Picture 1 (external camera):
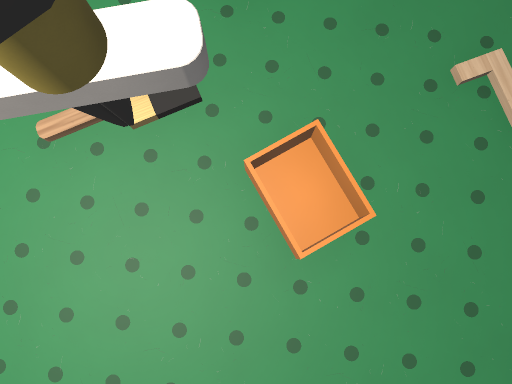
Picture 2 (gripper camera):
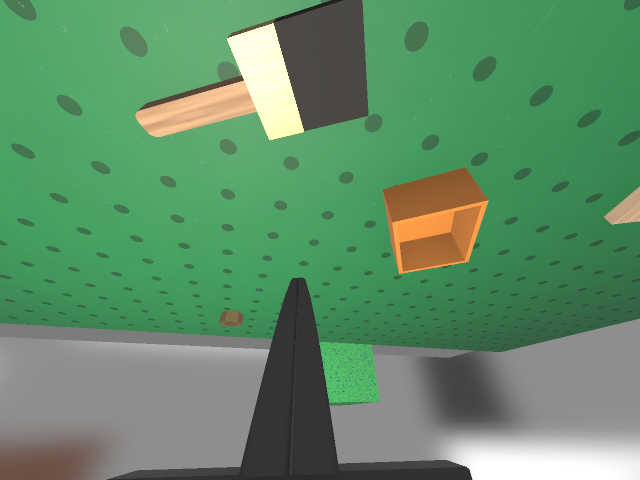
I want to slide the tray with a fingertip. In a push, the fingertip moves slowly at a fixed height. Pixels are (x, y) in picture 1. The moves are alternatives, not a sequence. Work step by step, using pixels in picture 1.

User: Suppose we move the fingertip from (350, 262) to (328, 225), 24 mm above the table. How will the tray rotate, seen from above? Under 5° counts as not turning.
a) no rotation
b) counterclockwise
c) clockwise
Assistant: Center of mass: (306, 192)
Looking along the push, its line passes 1 mm right of the center of mass.
That leaves almost no lever to turn it.
Answer: a

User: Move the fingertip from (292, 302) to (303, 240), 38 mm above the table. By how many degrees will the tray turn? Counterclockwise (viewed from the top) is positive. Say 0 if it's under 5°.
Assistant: Center of mass: (306, 192)
Looking along the push, its line passes 3 mm right of the center of mass.
That leaves almost no lever to turn it.
Answer: 0

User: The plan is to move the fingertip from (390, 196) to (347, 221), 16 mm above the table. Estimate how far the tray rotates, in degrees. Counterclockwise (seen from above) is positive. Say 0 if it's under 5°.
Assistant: Center of mass: (306, 192)
Looking along the push, its line passes 40 mm left of the center of mass.
Pushing on the left turns it clockwise.
Answer: -20

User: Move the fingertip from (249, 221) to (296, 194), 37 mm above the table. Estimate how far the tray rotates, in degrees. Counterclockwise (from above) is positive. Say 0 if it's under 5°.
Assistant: Center of mass: (306, 192)
Looking along the push, its line passes 1 mm left of the center of mass.
That leaves almost no lever to turn it.
Answer: 0
